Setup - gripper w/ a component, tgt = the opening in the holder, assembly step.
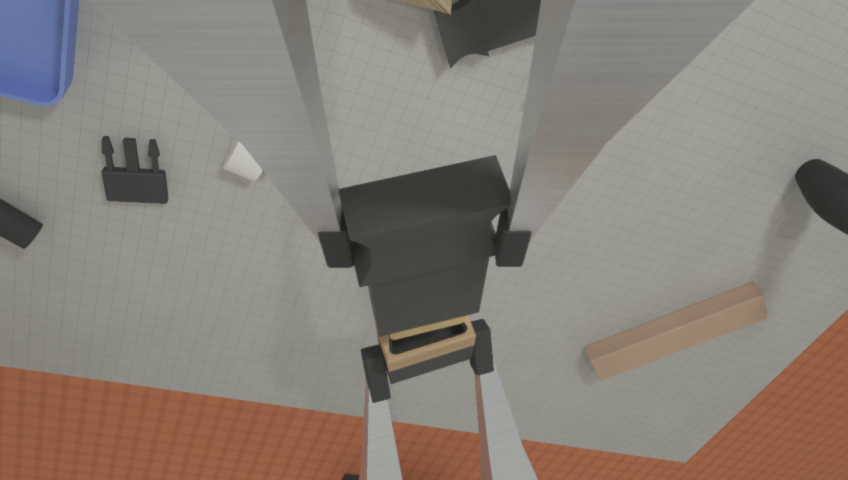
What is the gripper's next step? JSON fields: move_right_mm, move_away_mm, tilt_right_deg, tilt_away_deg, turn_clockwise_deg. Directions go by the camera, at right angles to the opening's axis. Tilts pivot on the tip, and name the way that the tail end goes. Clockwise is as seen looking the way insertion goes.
{"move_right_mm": 0.0, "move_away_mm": -0.1, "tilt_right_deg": 0, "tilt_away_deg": 0, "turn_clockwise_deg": -3}
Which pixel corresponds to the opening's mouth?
(424, 328)
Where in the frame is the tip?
(424, 318)
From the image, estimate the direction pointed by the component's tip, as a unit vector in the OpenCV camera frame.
[0.00, 0.49, 0.87]
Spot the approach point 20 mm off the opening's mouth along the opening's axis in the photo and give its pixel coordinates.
(424, 303)
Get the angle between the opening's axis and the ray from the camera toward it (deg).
21.2
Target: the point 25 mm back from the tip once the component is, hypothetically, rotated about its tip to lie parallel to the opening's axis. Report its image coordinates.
(424, 285)
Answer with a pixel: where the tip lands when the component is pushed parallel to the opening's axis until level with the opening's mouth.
(424, 327)
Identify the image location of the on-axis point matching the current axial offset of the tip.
(424, 318)
